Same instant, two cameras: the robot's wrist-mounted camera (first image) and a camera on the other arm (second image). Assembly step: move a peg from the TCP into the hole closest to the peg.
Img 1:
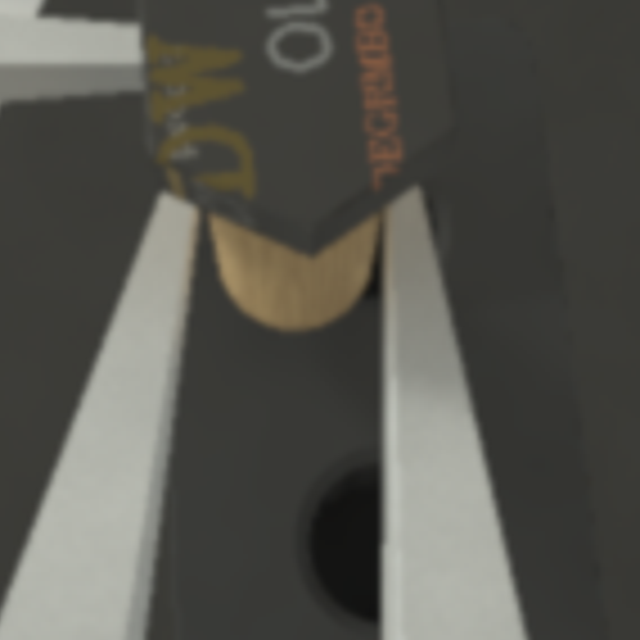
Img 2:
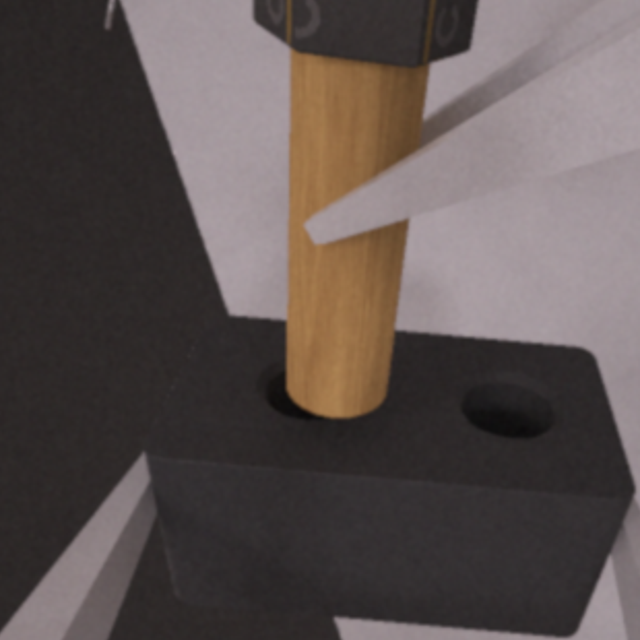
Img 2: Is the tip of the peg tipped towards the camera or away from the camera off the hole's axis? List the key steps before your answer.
If it were straight, the peg would be seen about 54° from end-on
It's seen about 53° from end-on
Its rear end leans 54 - 53 = 1° towards the camera, so its tip points away from the camera
Answer: Away

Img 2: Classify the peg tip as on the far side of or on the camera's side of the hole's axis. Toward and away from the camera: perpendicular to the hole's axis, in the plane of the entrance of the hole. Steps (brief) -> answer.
Img 2: tip at [336, 391], hole at [313, 385]
Img 1: tip at [295, 257], hole at [363, 221]
Let g be the gap along the axis, d the offset away from img 2's camera, and s the offset to the right in img 2
s ≈ 5.2 mm
In img 2 it looks -1.4 mm out along the axis: 0.82 g + 0.58 d - 0.01 s = -1.4
In img 1 it looks -8.3 mm across the axis (right is positive): 0.92 d + 0.4 s = -8.3
Solving: g = 6.3 mm, d = -11.3 mm
Answer: Camera's side

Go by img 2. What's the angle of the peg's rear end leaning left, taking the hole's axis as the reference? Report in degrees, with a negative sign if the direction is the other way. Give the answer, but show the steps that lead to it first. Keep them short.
Tip at [336, 391]
50 mm back along its center line: [354, 149]
If it were straight, that would be at [341, 145]
The difference has a component of 12.6 px right
At about 6.09 px/mm, that's 12.6 / 6.09 = 2.1 mm
Its rear end leans asin(2.1 / 50) = 2° that way, so its tip points left
Answer: -2
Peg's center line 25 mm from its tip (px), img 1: [295, 210]
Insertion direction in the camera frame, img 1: [-0.04, 0.32, 0.95]
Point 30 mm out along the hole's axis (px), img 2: [312, 263]
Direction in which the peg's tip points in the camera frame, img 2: [-0.11, 0.73, 0.67]
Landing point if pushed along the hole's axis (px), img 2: [336, 415]
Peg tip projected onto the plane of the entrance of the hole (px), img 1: [294, 269]

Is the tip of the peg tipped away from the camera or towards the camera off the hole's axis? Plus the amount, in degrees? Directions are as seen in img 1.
3° away
